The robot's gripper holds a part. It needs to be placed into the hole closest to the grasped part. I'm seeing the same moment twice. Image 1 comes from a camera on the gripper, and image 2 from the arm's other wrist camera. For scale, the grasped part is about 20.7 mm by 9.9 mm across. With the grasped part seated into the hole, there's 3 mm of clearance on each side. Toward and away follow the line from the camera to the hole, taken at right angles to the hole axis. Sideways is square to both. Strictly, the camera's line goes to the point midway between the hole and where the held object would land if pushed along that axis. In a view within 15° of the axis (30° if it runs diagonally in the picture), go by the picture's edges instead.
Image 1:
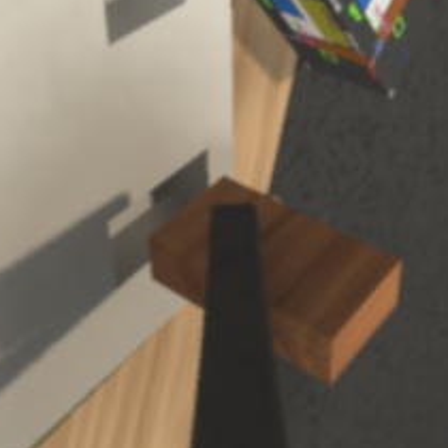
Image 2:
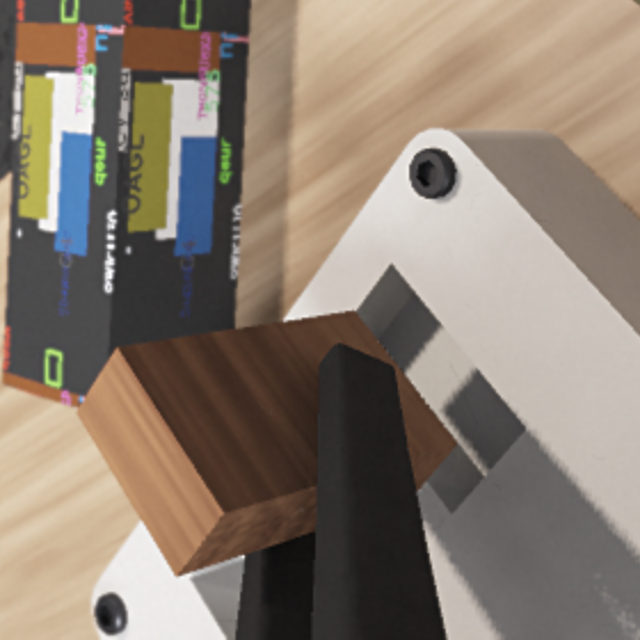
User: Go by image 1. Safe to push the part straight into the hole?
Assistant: Yes. It's lined up and straight, so slide it straight in.

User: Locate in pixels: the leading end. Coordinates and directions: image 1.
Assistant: (188, 225)

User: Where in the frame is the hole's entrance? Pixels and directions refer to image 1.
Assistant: (163, 216)

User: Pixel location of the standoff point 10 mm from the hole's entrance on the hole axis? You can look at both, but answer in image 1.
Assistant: (204, 239)

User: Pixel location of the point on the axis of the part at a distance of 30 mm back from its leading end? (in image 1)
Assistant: (329, 301)

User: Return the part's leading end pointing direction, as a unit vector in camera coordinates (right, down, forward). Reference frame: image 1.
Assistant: [-0.79, -0.30, 0.53]

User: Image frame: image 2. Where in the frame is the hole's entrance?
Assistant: (421, 386)

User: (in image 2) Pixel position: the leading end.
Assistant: (382, 402)

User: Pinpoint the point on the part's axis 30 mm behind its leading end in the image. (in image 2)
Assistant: (197, 447)

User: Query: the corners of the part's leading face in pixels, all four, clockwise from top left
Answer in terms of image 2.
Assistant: (354, 309), (458, 443), (412, 498), (314, 364)

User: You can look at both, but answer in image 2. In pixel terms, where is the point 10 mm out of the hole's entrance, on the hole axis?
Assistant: (368, 398)

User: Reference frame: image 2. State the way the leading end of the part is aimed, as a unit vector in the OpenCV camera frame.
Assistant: [0.66, 0.01, 0.75]

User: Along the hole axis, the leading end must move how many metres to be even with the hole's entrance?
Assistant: 0.0064 m

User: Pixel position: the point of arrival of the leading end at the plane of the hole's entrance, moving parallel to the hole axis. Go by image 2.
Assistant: (415, 394)

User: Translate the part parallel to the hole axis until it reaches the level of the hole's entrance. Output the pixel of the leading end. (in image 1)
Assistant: (162, 211)
